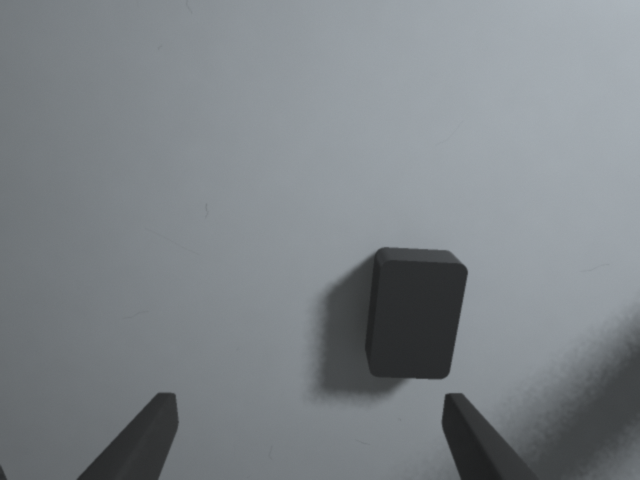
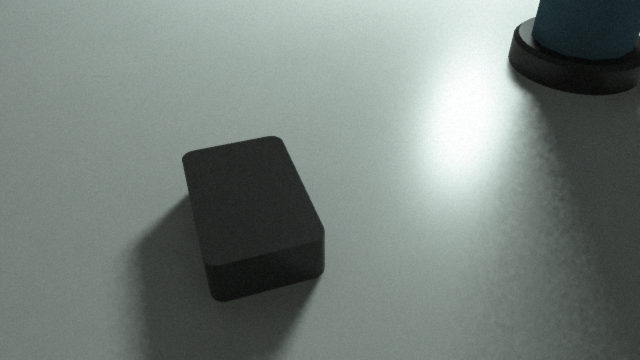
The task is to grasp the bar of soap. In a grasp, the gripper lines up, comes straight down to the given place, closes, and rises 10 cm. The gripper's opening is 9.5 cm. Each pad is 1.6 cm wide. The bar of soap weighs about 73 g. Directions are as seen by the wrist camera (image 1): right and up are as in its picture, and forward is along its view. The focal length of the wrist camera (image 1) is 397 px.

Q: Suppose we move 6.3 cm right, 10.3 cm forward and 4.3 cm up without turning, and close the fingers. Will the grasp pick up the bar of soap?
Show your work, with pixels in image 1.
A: Open fingertips: (339, 267) and (492, 268)
Their height above the table: 0.7 cm
Way in: clear.
The fingers overlap it by 1.6 cm from their tips.
Width at the pads: 5.1 cm
Once gripped, the pads press on it head-on.
Weight: about 73 g
Center of mass: (412, 313), 2.9 cm horizontally from the middle of where it's gripped
The pads can hold that.
Answer: Yes.
